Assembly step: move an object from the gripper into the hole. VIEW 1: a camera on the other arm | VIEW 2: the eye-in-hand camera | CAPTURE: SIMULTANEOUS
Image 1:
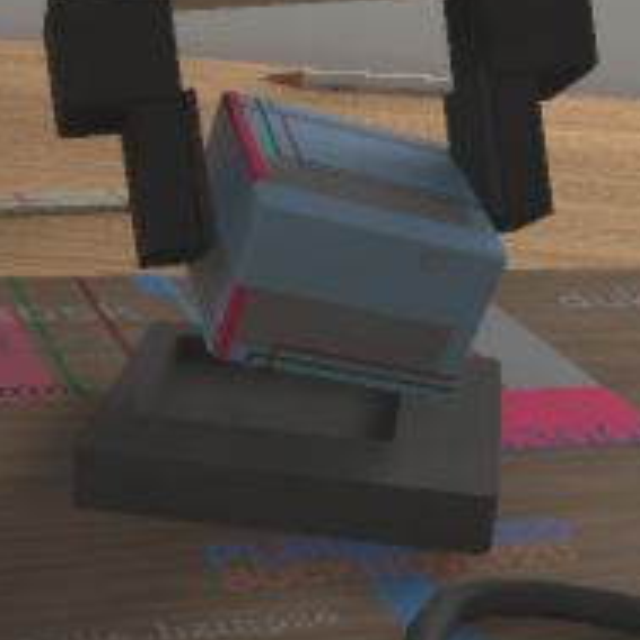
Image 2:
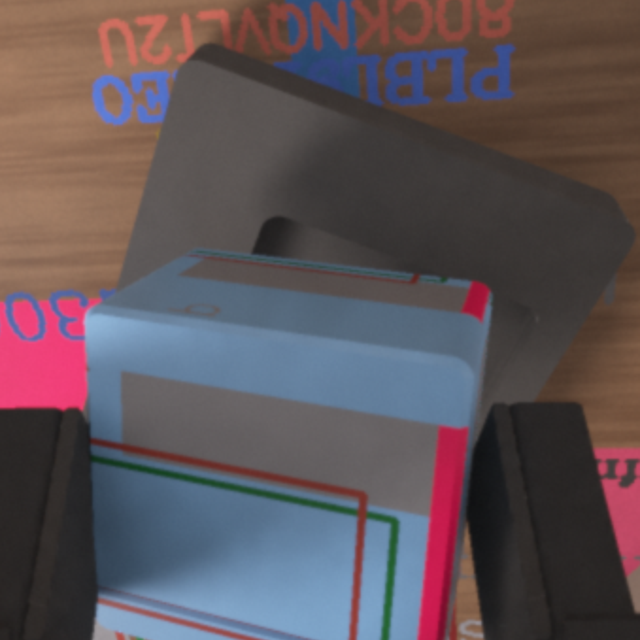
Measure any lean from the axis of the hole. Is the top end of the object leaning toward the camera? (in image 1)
Yes
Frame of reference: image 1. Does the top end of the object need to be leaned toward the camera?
No
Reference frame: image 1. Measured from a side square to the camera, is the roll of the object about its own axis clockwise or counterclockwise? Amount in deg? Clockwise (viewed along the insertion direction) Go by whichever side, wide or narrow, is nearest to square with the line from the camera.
20° counterclockwise
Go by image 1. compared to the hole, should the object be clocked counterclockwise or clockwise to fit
clockwise
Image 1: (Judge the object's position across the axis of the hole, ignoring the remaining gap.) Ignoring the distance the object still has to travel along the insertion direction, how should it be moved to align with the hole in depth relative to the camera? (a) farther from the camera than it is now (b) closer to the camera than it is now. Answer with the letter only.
a
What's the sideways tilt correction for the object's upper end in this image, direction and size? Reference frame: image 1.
Left, 14°
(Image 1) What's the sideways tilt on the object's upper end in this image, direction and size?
Right, 14°
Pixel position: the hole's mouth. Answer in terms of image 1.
(278, 384)
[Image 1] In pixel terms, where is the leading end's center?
(309, 316)
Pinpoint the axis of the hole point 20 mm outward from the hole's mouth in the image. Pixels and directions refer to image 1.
(285, 284)
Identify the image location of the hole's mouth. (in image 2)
(353, 375)
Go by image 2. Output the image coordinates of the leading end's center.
(325, 406)
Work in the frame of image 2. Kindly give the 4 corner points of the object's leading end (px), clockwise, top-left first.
(193, 251), (487, 287), (456, 561), (192, 504)
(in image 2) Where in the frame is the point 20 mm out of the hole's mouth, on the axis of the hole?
(347, 452)
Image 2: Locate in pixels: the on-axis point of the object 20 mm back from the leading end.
(285, 469)
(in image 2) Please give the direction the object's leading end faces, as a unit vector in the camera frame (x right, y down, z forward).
[0.29, -0.26, 0.92]
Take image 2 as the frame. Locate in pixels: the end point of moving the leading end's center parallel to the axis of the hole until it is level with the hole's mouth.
(331, 351)
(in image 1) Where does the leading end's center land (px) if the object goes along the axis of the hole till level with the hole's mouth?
(303, 392)
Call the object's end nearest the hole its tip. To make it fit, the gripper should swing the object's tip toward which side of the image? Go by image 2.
Left
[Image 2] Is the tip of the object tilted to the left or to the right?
The tip is tilted to the right.
